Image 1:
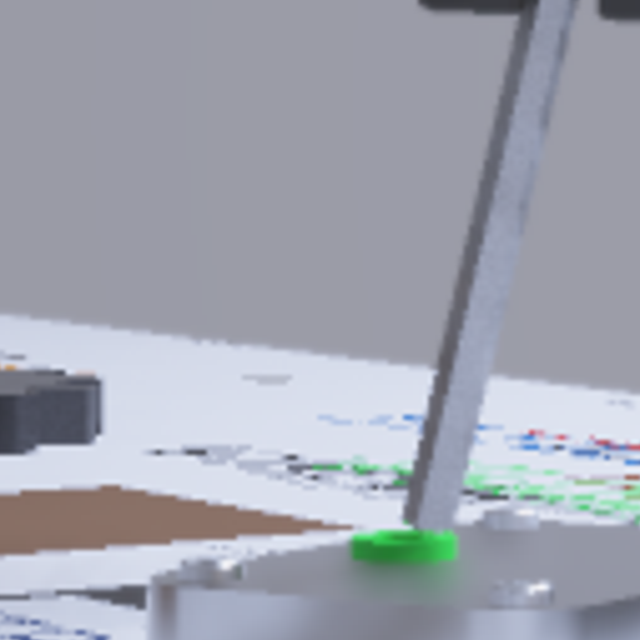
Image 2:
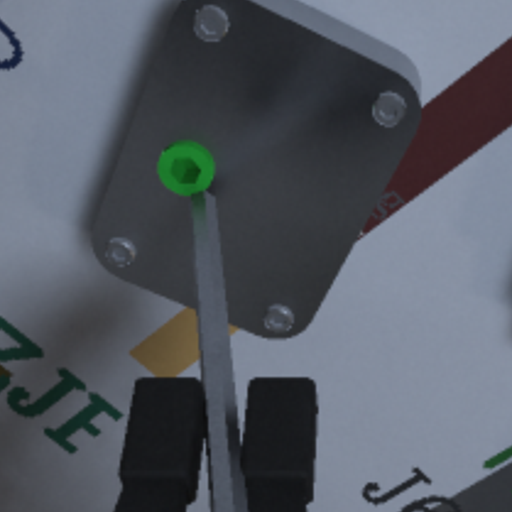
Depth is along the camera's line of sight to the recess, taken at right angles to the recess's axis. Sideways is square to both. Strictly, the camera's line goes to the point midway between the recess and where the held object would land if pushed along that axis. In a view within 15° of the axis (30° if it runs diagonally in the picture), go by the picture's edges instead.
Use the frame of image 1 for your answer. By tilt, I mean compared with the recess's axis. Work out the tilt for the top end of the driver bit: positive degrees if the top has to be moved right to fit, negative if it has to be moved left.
-11°

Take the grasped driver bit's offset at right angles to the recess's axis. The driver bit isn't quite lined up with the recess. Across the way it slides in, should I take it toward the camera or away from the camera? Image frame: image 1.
away

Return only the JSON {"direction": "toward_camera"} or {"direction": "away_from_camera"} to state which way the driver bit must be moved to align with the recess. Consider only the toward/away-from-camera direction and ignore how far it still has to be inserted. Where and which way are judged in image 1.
{"direction": "away_from_camera"}

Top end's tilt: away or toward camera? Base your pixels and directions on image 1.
toward

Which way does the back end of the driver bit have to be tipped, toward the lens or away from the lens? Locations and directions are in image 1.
Away from the lens

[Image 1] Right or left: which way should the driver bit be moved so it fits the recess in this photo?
left
